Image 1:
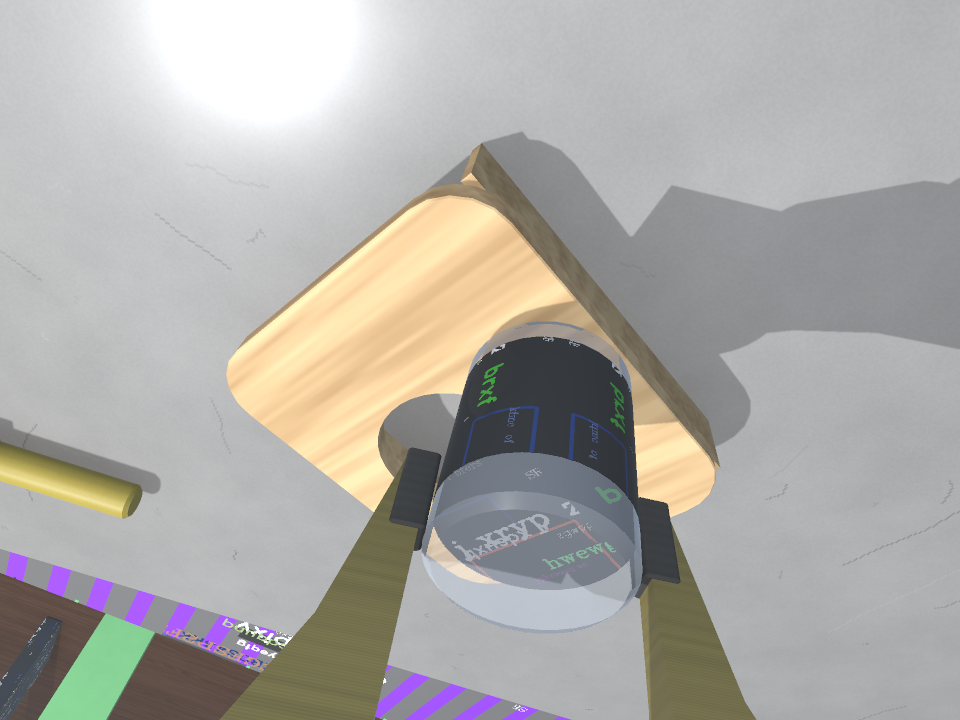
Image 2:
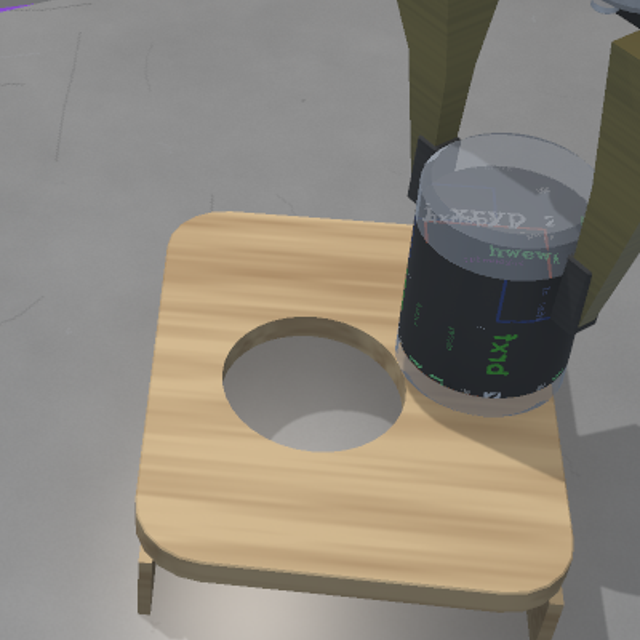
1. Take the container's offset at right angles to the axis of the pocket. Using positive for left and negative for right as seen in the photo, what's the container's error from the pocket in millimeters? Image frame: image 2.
-36.4 mm

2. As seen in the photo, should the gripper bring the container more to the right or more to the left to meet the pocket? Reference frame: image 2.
It should bring it more to the left.

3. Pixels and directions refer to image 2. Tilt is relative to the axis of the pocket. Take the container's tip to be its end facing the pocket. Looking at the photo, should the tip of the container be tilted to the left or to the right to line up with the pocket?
To the left.

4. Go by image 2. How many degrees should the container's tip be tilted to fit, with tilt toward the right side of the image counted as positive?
-2°

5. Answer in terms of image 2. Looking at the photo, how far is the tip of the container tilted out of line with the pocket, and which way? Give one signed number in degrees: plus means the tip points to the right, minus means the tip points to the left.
2°

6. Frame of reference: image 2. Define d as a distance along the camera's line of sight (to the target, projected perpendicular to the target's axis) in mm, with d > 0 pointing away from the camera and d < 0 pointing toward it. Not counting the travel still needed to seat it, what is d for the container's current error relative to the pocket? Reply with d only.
13.1

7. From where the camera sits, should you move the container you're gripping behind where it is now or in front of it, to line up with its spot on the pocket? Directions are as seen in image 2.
In front

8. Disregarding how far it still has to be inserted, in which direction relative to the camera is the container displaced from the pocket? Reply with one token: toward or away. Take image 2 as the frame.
away
